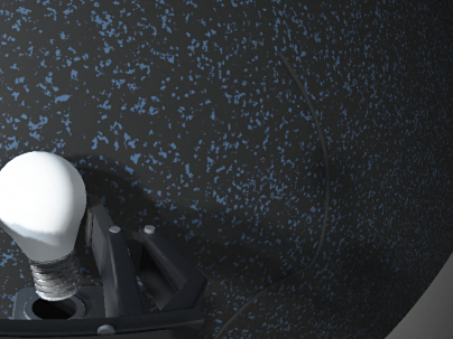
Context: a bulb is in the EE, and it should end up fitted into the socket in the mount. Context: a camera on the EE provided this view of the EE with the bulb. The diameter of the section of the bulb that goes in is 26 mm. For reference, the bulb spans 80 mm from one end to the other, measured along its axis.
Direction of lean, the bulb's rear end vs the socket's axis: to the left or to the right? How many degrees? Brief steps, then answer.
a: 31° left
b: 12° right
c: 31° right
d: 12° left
Leading end at (58,288)
50 mm back along its center line: (41,209)
If it were straight, that would be at (60,207)
The difference has a component of 19.4 px to the left
At about 1.93 px/mm, that's 19.4 / 1.93 = 10.1 mm
Its rear end leans asin(10.1 / 50) = 12° that way, so its leading end points to the right
So: d
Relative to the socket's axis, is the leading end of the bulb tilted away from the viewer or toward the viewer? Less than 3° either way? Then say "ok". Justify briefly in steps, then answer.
Leading end at (58,288)
50 mm back along its center line: (41,209)
If it were straight, that would be at (60,207)
The difference has a component of 0.4 px toward the viewer
At about 0.62 px/mm, that's 0.4 / 0.62 = 0.6 mm
Its rear end leans asin(0.6 / 50) = 1° that way, so its leading end points away from the viewer
So: ok
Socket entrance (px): (54,307)
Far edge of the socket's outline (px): (54,295)
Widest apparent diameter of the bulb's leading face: 41 px
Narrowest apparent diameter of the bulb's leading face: 22 px
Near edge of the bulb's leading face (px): (58,300)
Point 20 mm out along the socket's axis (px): (55,279)
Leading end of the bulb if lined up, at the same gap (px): (54,288)
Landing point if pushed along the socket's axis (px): (58,308)
